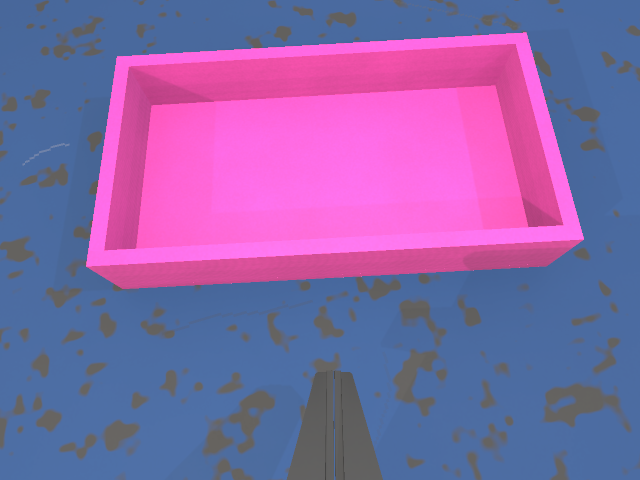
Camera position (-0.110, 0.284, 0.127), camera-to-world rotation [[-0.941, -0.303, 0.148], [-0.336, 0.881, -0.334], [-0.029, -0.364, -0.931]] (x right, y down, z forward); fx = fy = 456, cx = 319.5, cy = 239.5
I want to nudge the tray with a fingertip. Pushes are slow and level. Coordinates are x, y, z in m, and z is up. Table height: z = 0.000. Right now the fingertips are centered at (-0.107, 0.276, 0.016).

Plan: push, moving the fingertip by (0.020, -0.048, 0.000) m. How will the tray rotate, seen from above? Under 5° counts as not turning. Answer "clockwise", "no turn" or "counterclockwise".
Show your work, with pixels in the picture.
The push goes from (333, 381) to (323, 183).
In the picture, it goes mostly up.
The center of mass is at (327, 165). Projected to the push's height, it's at (326, 148).
The push's line passes through the center of mass.
Pushing up, through the center of mass, slides it with almost no turn.
Answer: no turn
